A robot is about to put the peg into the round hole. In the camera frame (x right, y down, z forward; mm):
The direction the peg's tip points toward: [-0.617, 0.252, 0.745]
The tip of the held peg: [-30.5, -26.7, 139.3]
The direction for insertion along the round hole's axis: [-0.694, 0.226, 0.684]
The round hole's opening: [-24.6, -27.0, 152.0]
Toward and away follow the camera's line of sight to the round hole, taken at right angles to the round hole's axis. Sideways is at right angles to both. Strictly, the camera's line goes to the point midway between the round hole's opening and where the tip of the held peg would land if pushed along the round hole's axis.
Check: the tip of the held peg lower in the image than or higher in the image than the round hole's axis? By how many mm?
6.0 mm higher
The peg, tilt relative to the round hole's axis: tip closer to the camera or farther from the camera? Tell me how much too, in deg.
4 degrees farther
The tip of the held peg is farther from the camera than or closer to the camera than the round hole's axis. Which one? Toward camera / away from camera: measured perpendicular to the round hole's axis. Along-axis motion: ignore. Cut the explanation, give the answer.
closer
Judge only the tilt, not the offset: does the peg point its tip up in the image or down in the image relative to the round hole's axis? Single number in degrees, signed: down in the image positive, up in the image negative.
4
